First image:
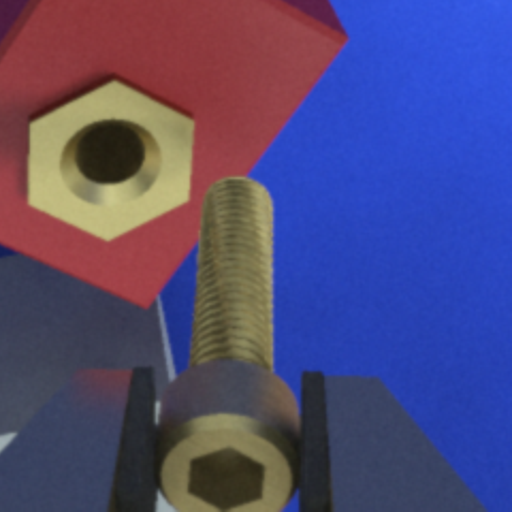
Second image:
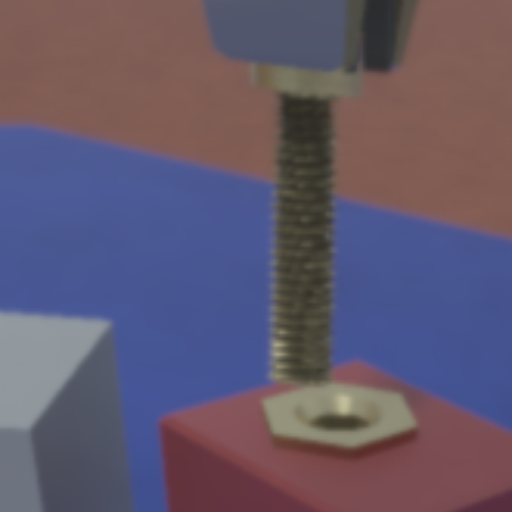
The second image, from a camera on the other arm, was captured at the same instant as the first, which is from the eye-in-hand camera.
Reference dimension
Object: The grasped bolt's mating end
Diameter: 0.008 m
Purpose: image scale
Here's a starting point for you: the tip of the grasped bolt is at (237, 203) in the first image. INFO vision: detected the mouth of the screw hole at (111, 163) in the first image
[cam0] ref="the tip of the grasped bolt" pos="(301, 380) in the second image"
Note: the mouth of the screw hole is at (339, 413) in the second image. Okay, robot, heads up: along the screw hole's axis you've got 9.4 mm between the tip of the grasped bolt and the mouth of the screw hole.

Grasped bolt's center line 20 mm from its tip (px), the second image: (304, 206)
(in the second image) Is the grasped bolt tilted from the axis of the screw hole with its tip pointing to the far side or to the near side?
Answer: Near side
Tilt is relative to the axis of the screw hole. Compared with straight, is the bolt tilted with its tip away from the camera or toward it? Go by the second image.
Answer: It's tilted with its tip toward the camera.
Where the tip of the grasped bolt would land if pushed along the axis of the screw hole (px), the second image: (304, 452)
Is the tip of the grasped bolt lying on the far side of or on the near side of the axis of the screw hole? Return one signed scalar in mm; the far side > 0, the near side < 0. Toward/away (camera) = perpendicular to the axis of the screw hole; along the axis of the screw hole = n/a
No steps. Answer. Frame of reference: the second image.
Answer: -12.7
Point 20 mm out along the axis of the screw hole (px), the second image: (334, 260)
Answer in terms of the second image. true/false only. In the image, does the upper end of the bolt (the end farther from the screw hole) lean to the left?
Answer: false
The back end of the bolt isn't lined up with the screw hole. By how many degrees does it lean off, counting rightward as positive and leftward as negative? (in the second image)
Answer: +3.5°
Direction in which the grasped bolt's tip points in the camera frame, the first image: [0.04, -0.38, 0.92]
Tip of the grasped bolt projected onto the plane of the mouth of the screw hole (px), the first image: (224, 158)
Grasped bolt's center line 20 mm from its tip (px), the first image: (232, 322)
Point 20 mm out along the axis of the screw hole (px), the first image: (124, 269)
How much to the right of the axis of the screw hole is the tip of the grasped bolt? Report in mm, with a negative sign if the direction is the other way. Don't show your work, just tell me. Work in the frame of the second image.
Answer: -4.7
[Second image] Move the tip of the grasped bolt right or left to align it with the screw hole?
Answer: Right
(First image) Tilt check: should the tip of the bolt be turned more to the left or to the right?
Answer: left
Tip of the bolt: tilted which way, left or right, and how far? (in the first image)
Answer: 10.3° to the right
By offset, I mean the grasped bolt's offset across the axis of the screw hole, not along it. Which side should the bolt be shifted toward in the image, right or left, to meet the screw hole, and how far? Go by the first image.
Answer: Left, 13.3 mm
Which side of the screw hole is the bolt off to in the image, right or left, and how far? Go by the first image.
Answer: Right, 13.3 mm
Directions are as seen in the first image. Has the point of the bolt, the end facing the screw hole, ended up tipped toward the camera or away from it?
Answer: Away from it
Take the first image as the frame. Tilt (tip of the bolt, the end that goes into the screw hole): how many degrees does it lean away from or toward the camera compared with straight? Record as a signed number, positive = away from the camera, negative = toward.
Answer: 1.9°
